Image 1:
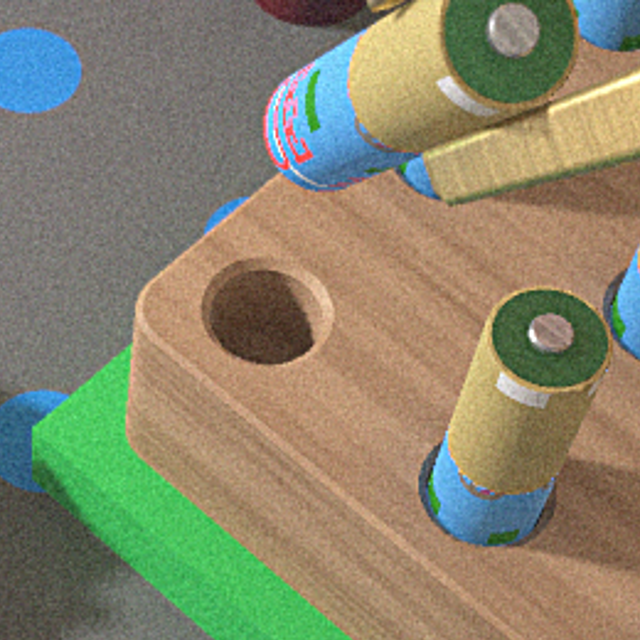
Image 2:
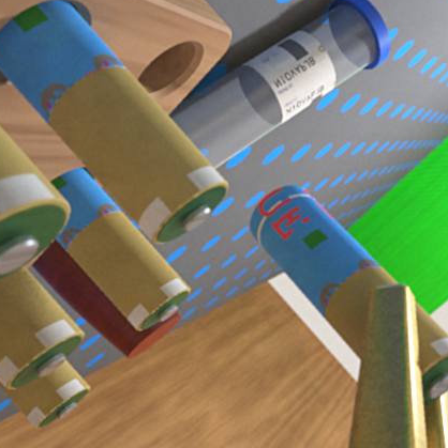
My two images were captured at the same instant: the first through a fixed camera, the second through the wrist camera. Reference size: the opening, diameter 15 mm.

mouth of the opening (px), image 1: (267, 311)
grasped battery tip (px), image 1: (322, 130)
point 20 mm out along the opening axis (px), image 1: (284, 218)
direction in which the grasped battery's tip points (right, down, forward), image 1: [-0.23, -0.04, 0.97]
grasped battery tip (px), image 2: (279, 213)
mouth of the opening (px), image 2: (169, 72)
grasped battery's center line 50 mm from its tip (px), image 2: (436, 383)
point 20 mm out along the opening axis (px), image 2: (234, 146)
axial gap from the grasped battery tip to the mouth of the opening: 36.8 mm
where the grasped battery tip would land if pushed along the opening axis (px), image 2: (159, 77)
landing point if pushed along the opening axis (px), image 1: (285, 311)
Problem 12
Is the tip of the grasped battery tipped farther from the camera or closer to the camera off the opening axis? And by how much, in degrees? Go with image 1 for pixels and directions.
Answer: farther, 26°
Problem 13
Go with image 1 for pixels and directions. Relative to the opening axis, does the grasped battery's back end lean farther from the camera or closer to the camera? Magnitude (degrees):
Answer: closer, 26°
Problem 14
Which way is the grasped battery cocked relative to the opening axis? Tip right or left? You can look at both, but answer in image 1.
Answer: left
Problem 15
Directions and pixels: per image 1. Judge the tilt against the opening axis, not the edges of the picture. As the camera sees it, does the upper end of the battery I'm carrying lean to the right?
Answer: Yes
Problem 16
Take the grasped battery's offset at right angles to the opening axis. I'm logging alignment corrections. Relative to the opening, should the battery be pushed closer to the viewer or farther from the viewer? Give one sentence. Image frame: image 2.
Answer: It should be pushed farther from the viewer.
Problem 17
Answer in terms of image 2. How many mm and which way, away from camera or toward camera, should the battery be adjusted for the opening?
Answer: 1.0 mm away from the camera.
